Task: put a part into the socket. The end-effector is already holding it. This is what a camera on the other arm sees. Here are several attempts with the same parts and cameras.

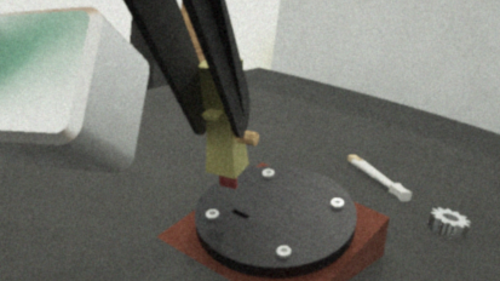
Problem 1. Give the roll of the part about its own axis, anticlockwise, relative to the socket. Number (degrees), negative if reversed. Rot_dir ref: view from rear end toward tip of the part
14

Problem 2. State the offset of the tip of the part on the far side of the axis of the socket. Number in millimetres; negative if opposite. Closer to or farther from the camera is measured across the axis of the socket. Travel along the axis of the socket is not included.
5

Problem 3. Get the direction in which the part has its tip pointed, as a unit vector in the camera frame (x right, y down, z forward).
[0.13, 0.81, 0.57]

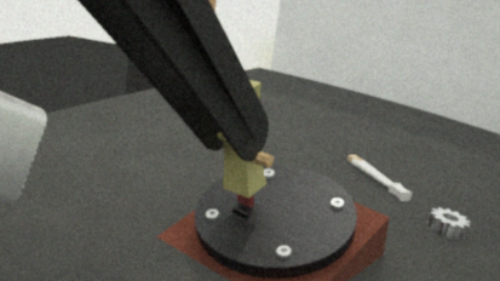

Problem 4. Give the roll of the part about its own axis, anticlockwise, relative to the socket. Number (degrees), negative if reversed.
3

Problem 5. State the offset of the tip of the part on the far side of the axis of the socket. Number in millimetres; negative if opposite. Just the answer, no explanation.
6

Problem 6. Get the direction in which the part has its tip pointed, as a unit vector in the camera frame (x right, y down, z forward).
[0.15, 0.81, 0.57]

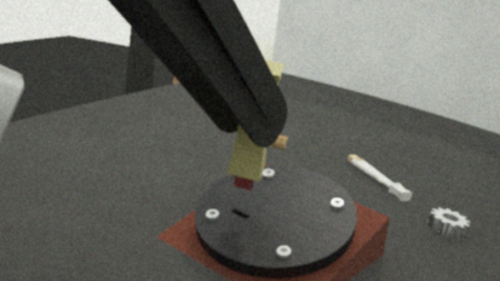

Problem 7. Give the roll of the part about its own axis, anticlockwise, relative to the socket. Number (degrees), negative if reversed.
28

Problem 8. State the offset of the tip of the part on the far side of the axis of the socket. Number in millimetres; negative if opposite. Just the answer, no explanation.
4

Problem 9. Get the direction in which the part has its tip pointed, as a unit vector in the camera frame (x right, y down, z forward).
[-0.06, 0.78, 0.62]

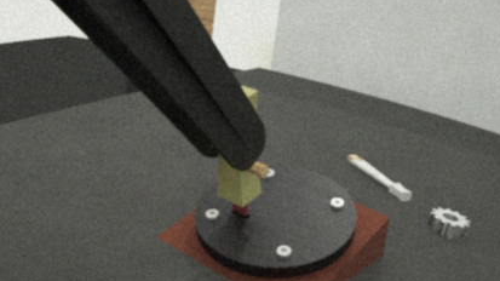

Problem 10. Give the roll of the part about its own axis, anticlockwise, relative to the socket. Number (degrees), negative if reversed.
0

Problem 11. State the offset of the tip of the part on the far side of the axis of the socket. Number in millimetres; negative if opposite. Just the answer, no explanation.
0

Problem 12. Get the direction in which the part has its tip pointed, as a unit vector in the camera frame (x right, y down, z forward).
[0.13, 0.79, 0.60]

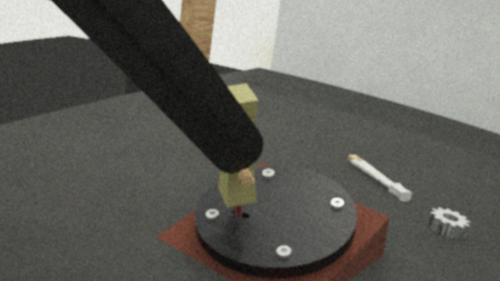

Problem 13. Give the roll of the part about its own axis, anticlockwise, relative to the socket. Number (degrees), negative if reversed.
-33

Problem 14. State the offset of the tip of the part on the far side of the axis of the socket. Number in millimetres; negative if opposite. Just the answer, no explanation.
-1

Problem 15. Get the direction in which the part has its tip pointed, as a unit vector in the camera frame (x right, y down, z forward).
[0.10, 0.77, 0.63]

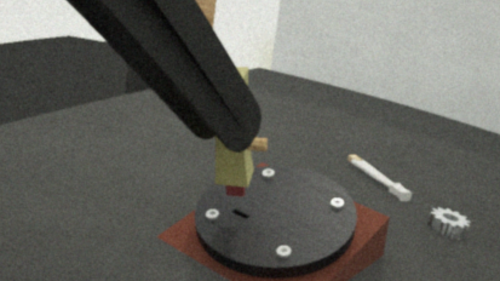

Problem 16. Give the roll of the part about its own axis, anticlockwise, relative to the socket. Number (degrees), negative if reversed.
28

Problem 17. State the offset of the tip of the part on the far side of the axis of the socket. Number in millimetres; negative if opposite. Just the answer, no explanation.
2

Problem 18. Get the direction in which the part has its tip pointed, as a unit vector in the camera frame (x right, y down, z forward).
[0.13, 0.79, 0.60]

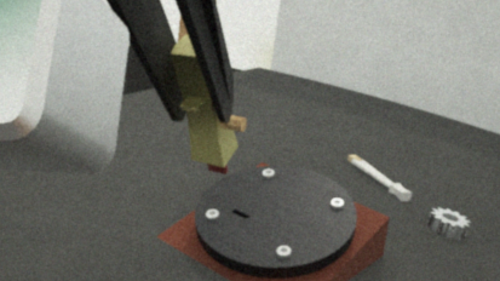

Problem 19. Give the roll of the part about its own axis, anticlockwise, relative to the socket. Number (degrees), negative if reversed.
15

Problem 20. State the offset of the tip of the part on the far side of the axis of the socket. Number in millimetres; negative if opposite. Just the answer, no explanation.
-7

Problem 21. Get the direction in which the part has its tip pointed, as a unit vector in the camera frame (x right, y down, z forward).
[0.21, 0.69, 0.70]

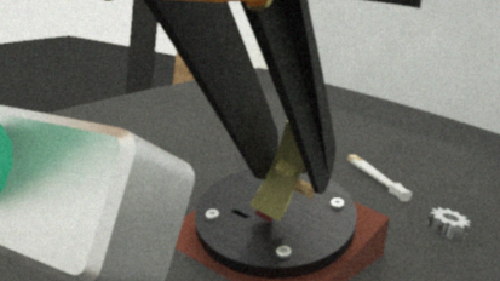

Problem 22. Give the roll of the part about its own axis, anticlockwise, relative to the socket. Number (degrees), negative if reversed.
18

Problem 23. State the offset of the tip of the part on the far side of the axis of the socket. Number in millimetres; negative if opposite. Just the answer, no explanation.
-5

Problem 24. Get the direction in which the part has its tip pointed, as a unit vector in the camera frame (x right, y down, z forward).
[-0.14, 0.61, 0.78]
